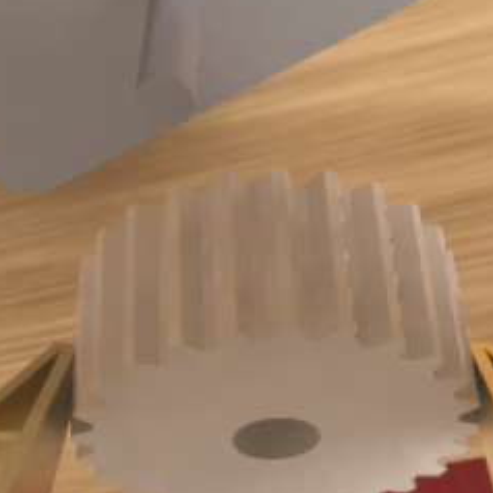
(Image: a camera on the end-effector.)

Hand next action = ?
Swing the held object's rear end 4° left and 9° to the near side, pivoting on its leading end. Move the held object 14.7 mm left and 2.9 mm to the far side. Then push it straight on.
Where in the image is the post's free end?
(164, 102)
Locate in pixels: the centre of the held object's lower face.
(266, 291)
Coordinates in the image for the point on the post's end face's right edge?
(194, 104)
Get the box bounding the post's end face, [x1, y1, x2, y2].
[134, 77, 194, 126]
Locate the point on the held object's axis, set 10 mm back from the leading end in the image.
(271, 363)
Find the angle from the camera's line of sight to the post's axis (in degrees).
36°
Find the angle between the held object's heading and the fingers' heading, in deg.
31°
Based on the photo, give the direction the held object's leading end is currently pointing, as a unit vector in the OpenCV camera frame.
[-0.06, -0.84, 0.55]
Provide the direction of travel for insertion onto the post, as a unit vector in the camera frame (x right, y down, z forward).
[0.00, -0.74, 0.68]
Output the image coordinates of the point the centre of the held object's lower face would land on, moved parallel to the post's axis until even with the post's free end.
(267, 93)
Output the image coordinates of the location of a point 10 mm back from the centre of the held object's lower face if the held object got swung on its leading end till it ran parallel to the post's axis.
(266, 354)
